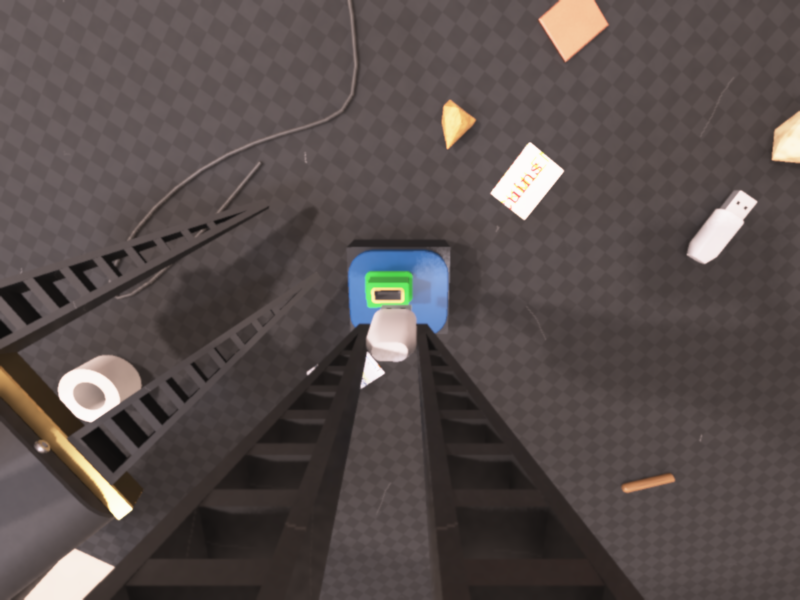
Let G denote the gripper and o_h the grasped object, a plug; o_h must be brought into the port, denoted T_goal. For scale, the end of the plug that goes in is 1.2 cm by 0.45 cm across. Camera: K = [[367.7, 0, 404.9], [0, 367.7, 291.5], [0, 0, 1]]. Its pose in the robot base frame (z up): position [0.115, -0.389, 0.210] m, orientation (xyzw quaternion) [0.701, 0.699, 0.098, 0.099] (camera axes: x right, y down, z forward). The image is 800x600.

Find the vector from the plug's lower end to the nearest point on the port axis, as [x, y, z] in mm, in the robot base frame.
[0.0, -4.5, 0.0]
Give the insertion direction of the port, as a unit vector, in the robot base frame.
[0.00, 0.00, -1.00]
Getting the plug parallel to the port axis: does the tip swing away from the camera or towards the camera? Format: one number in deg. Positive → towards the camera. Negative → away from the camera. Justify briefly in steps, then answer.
If it were straight, the plug would be seen about 19° from end-on
It's seen about 19° from end-on
Its rear end leans 19 - 19 = 0°
Answer: 0
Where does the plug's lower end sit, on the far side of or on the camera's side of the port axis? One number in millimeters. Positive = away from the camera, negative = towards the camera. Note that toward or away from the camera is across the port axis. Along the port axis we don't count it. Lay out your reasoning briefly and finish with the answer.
Tip at (396, 309), port at (387, 295)
Gap along the axis ≈ 20.2 mm
Pushed straight in, it lands at (397, 295)
Its miss has a component of 1.2 px towards the camera
Scale that way ≈ 2.11 px/mm
Offset = 1.2 / 2.11 = 0.6 mm
Answer: -0.6
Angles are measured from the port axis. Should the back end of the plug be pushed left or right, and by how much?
Right, 2°
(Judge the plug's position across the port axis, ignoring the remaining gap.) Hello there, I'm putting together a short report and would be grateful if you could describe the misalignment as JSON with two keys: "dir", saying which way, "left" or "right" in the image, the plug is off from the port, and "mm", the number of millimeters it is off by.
{"dir": "right", "mm": 4.5}
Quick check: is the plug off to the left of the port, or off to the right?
It's off to the right.
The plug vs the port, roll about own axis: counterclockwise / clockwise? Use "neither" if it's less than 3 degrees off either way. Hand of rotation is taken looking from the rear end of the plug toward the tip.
neither
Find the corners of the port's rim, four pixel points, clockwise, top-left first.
(374, 290), (401, 290), (401, 300), (374, 300)
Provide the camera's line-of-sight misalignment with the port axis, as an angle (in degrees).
17
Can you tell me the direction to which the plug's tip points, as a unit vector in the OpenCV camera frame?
[0.03, -0.27, 0.96]
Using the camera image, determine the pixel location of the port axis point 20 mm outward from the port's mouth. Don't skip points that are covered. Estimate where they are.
(385, 309)
